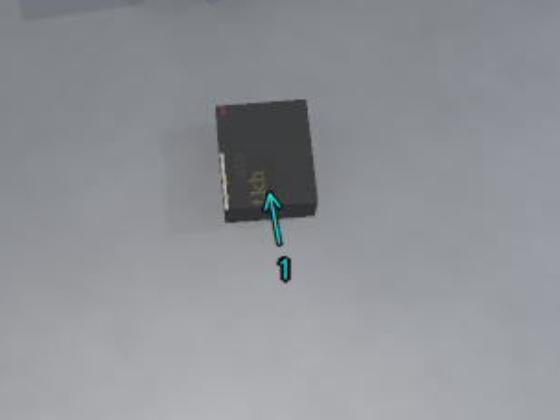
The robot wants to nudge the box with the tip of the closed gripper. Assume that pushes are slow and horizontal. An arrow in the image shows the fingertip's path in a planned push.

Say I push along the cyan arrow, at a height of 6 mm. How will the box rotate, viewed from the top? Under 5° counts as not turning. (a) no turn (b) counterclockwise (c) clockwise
a

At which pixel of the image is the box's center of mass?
(265, 161)

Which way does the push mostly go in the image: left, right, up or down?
up

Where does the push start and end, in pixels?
From (279, 244) to (269, 194)
